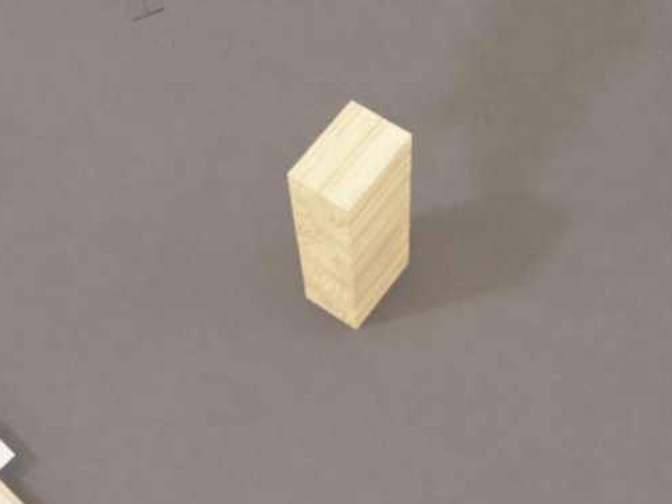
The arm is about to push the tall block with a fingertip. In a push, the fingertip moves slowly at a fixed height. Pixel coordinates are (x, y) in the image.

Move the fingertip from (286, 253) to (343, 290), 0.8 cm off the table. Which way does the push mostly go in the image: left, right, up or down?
right

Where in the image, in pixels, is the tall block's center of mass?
(354, 223)

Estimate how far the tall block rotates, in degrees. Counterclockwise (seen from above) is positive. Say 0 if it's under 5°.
36
